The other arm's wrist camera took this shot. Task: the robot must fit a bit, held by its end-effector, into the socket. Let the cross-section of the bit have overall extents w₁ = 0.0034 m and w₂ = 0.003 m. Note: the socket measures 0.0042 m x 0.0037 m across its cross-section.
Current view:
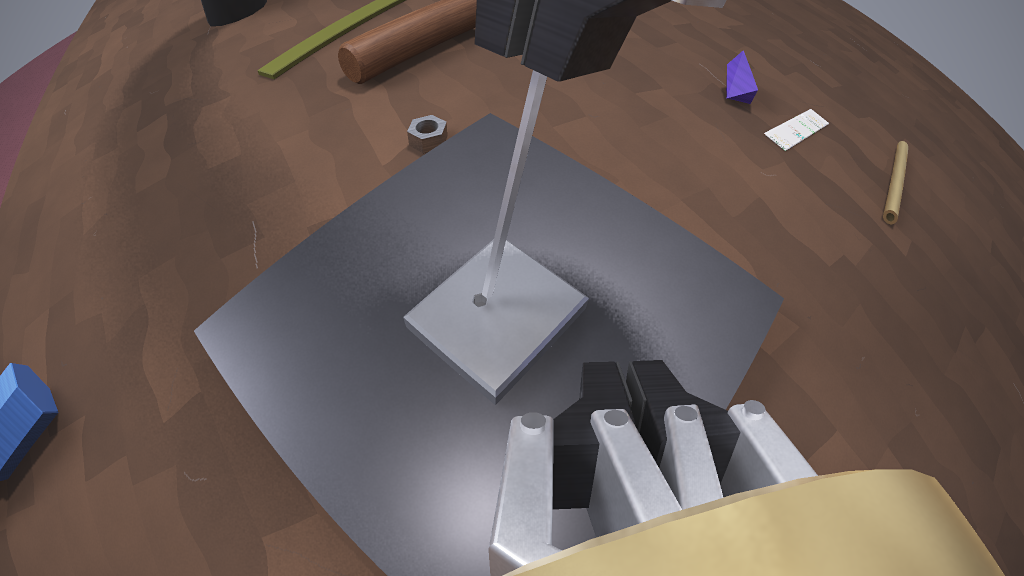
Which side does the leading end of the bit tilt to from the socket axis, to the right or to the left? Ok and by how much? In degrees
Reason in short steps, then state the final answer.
Leading end at (487, 293)
50 mm back along its center line: (524, 138)
If it were straight, that would be at (487, 157)
The difference has a component of 38.2 px to the right
At about 4.89 px/mm, that's 38.2 / 4.89 = 7.8 mm
Its back end leans asin(7.8 / 50) = 9° that way, so its leading end points to the left
So: left, 9°
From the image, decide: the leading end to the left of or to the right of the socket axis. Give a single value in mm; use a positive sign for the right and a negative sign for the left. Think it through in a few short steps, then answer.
Leading end at (487, 293), socket at (480, 300)
Gap along the axis ≈ 3.3 mm
Pushed straight in, it lands at (487, 300)
Its miss has a component of 7.2 px to the right
Scale that way ≈ 3.48 px/mm
Offset = 7.2 / 3.48 = 2.1 mm
So: 2.1
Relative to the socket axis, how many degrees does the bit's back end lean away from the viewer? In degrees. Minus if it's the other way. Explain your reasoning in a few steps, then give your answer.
Leading end at (487, 293)
50 mm back along its center line: (524, 138)
If it were straight, that would be at (487, 157)
The difference has a component of 24.6 px away from the viewer
At about 3.09 px/mm, that's 24.6 / 3.09 = 8.0 mm
Its back end leans asin(8.0 / 50) = 9° that way, so its leading end points toward the viewer
So: 9
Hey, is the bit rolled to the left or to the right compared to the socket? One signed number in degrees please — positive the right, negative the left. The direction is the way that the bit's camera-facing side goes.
0
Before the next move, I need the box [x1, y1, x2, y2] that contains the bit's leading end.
[481, 289, 492, 298]
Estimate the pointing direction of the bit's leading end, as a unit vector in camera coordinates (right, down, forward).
[-0.19, 0.67, 0.72]
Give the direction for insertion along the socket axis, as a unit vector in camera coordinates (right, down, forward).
[-0.04, 0.55, 0.84]
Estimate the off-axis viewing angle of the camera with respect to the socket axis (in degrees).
32°
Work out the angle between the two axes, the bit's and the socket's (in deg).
13°
